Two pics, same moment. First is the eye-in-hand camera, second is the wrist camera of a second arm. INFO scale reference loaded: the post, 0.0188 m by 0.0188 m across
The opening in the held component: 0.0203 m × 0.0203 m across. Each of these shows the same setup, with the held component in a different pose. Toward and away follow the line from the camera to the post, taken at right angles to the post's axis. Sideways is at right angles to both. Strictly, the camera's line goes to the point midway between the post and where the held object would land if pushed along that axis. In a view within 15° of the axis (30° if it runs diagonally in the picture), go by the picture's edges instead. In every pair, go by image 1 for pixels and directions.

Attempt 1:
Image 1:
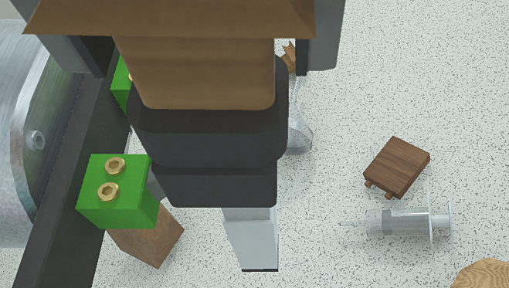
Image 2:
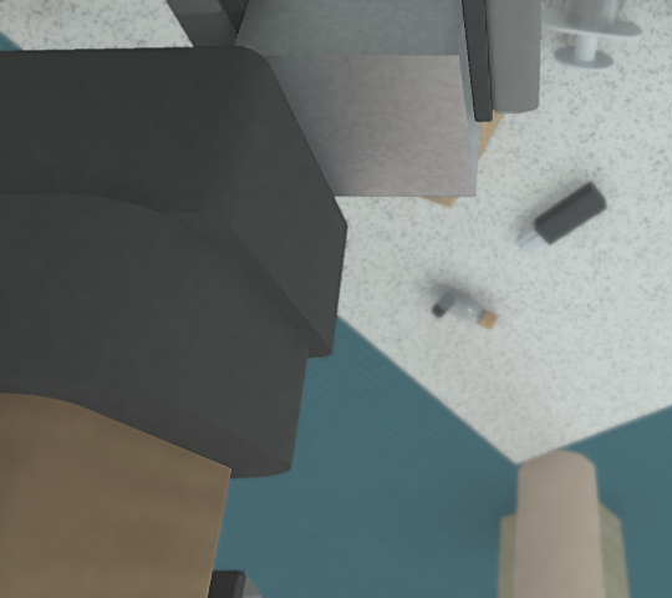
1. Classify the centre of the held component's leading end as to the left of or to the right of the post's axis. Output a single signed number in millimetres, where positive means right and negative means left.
-4

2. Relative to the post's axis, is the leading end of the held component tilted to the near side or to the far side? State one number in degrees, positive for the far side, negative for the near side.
-1

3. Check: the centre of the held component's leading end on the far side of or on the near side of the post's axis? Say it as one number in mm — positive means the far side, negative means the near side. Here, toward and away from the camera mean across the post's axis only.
-18

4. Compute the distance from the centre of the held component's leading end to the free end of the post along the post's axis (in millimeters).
2

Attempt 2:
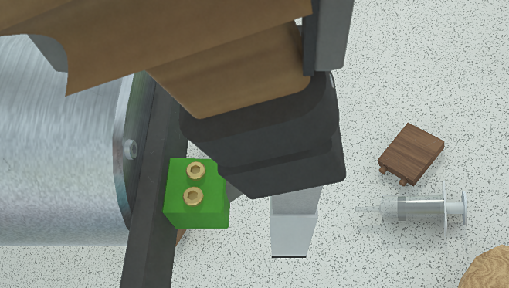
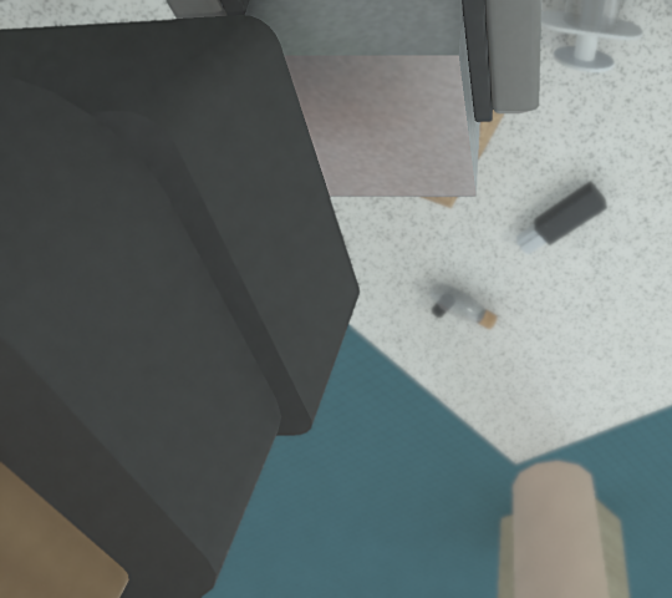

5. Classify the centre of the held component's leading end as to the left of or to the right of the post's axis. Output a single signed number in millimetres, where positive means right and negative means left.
-2

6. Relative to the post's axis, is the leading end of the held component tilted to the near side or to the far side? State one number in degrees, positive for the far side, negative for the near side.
3

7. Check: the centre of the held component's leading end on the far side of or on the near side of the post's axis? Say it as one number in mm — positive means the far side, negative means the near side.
-15

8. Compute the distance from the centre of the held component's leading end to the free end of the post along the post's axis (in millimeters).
9

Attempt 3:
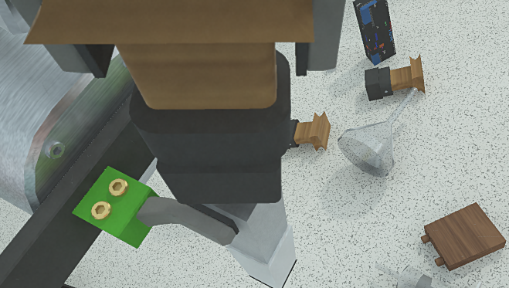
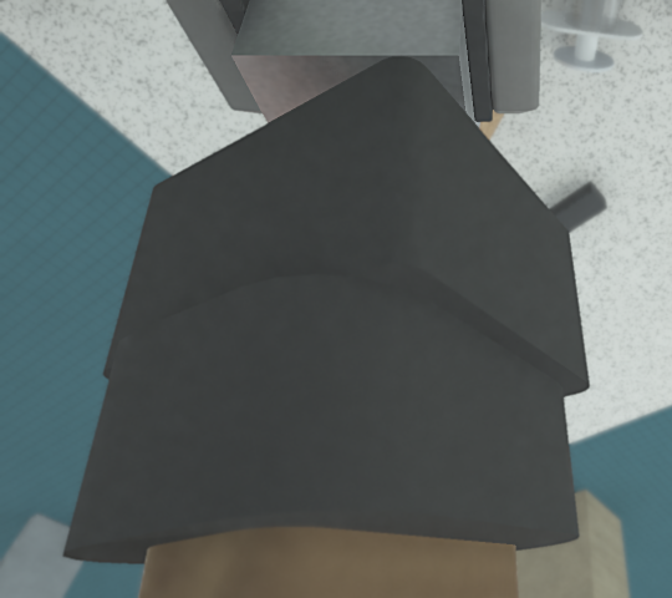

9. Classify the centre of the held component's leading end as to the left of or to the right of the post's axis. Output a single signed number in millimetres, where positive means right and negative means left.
2

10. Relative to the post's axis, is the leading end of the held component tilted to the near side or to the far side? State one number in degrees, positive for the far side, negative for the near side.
-3

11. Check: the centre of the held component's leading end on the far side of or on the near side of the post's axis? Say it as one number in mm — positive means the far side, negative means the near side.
1

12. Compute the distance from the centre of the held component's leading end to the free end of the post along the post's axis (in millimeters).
9

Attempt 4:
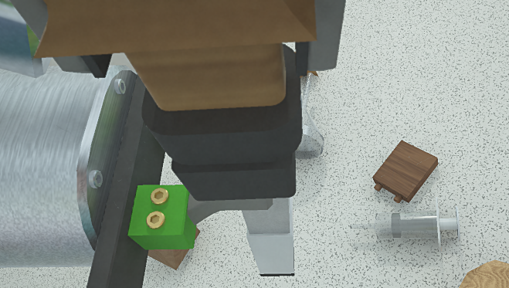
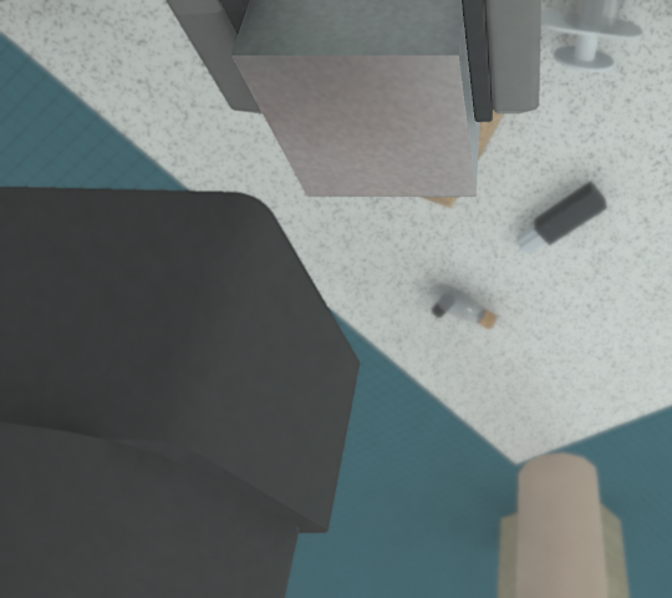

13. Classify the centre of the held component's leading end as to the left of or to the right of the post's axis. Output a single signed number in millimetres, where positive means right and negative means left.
-4

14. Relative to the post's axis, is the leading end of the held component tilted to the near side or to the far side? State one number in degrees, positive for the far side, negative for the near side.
1

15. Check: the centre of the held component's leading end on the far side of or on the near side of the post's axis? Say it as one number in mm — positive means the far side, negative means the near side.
-14

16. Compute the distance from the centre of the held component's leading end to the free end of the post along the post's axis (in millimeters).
18

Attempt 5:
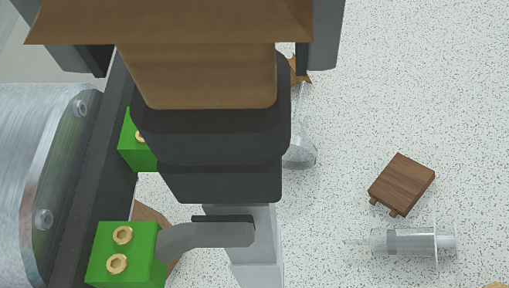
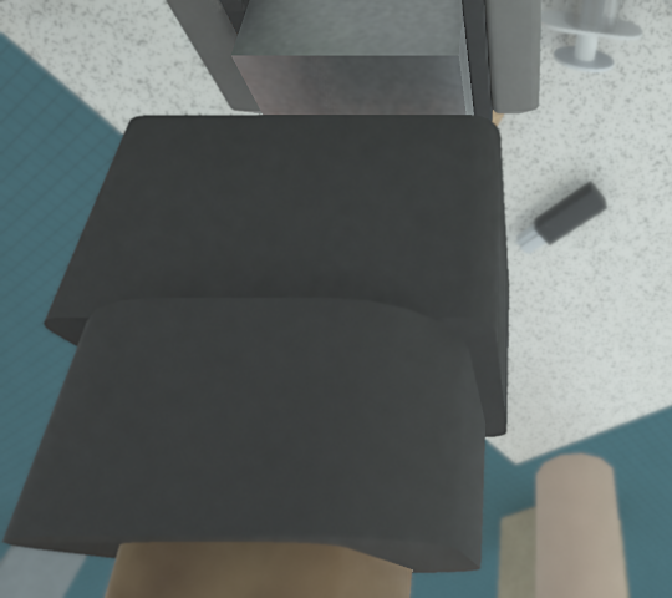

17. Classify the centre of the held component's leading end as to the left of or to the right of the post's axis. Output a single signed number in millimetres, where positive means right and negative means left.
0

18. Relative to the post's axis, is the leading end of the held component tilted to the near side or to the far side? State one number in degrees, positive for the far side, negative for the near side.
0

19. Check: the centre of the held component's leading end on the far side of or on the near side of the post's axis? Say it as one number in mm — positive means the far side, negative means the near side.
0

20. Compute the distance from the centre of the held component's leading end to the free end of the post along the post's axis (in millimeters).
10
